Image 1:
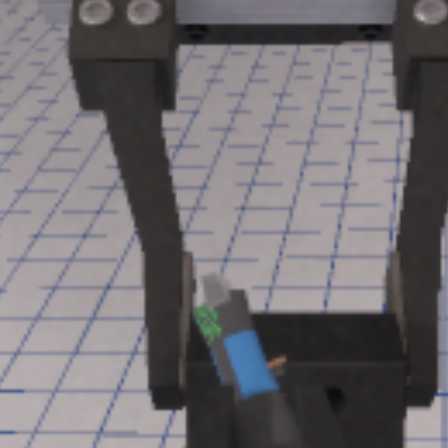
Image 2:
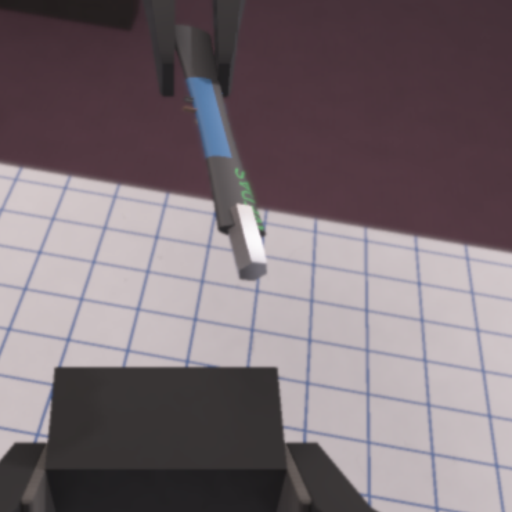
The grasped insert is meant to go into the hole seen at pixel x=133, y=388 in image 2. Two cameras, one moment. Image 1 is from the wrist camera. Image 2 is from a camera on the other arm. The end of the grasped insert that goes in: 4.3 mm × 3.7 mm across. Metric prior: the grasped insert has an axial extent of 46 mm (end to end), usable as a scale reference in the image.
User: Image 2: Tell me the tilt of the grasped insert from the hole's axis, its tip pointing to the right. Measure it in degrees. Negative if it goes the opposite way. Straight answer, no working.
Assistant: 9
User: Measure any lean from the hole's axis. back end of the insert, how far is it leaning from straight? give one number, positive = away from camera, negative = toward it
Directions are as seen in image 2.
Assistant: -5°
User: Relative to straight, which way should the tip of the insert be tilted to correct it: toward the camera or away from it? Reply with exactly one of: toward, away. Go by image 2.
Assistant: toward
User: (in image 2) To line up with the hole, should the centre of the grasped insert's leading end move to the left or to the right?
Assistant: left
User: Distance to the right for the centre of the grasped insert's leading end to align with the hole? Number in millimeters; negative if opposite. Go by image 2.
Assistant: -16
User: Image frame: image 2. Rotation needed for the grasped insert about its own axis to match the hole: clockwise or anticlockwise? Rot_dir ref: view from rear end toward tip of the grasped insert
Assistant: clockwise
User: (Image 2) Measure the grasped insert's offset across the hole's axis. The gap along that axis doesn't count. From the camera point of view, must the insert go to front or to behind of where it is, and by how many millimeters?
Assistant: To behind, 19 mm
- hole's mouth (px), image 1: [329, 401]
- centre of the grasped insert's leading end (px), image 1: [212, 286]
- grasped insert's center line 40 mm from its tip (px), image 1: [264, 426]
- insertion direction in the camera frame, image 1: [-0.01, -0.29, 0.96]
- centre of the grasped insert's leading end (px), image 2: [252, 272]
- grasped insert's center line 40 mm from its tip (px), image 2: [197, 59]
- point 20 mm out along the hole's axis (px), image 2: [136, 281]
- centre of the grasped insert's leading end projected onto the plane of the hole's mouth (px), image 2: [255, 300]
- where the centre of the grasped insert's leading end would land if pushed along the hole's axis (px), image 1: [214, 271]
